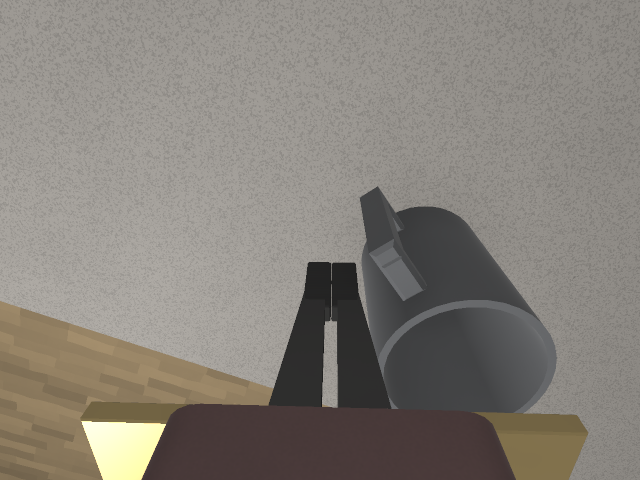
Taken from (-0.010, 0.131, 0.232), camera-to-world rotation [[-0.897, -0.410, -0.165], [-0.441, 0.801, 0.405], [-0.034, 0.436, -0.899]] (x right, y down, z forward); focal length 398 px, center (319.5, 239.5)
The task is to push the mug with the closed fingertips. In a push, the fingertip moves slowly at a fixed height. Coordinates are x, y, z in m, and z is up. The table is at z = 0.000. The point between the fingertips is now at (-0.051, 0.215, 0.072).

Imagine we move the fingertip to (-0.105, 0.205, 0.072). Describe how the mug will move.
It slides, and turns clockwise by about 25° (seen from above).
